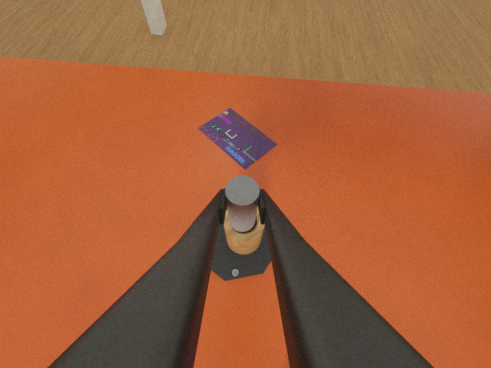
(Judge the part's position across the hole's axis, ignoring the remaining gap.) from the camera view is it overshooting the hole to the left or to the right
to the left
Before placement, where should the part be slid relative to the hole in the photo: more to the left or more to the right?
It should be slid more to the right.
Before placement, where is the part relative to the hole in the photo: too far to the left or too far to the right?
It's too far to the left.
